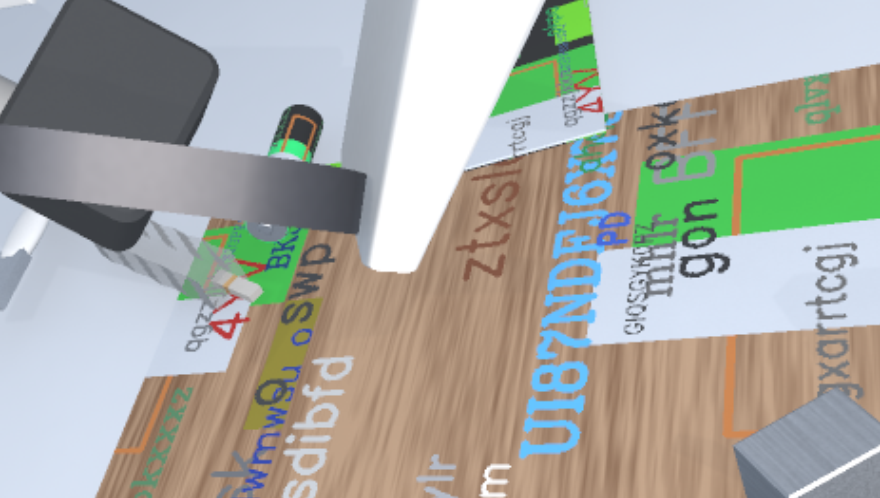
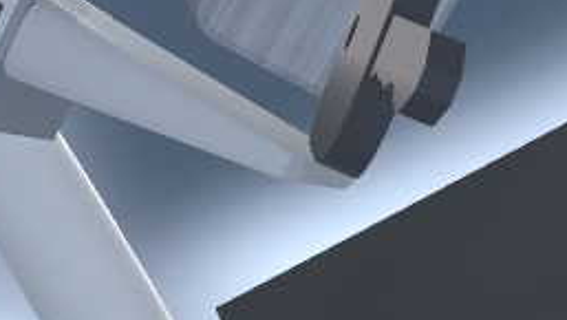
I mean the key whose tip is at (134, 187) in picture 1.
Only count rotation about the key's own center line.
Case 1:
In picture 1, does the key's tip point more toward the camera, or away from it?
Away
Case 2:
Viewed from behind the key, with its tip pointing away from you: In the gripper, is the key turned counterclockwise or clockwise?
Clockwise
